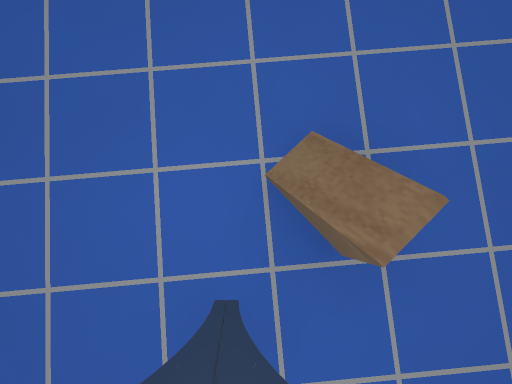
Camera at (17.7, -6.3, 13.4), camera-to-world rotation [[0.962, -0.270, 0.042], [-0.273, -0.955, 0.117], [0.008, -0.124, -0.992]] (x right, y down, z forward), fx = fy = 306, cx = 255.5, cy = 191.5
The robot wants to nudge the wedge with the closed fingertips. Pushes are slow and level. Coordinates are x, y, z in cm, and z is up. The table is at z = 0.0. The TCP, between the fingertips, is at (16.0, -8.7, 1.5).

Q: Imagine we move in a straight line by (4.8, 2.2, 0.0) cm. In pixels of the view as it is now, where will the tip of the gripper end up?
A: (331, 214)

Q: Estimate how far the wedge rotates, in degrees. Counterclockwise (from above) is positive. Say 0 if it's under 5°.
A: 0
